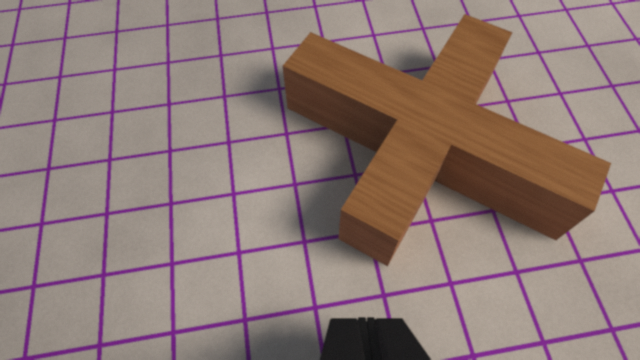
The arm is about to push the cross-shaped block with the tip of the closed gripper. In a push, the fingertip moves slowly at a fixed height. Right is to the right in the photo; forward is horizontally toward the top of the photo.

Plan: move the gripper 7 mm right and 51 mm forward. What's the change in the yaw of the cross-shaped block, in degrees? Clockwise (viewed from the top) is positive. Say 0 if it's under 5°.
10
